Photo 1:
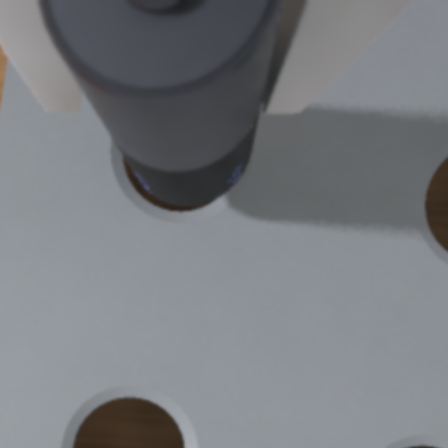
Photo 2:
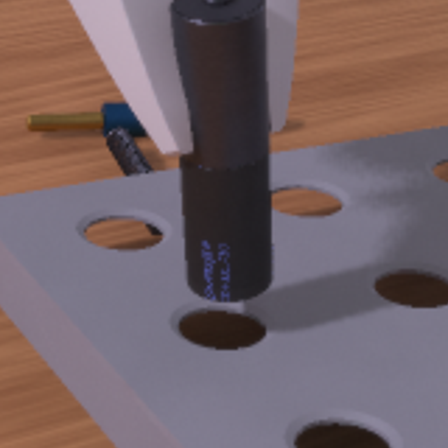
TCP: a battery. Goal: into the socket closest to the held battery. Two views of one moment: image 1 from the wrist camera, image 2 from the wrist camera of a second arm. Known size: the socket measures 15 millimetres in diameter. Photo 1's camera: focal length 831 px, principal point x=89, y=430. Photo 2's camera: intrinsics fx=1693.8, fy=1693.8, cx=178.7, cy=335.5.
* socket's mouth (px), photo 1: x=182, y=150
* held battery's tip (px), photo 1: x=189, y=142
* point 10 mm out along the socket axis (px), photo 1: x=191, y=130
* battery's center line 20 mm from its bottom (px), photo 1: x=182, y=99
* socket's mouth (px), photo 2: x=222, y=323
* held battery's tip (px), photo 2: x=229, y=279
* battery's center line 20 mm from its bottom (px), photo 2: x=225, y=175
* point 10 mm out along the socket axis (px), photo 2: x=226, y=270
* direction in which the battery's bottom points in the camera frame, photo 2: [0.05, 0.81, 0.59]
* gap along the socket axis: 8.9 mm
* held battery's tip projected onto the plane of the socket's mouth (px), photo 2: x=226, y=326
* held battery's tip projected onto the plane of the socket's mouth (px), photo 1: x=181, y=159
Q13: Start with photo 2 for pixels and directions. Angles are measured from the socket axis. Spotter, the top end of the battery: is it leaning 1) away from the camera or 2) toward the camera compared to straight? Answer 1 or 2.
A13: 2
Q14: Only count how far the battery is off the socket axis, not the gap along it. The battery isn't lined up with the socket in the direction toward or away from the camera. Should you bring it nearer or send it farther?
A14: Farther
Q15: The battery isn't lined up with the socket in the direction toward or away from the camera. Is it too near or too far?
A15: Too near
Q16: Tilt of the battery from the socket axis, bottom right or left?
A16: right
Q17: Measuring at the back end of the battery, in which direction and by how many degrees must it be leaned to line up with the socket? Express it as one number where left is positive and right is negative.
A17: -5°
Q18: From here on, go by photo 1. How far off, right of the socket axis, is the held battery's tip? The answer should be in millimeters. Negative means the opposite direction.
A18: -0.1
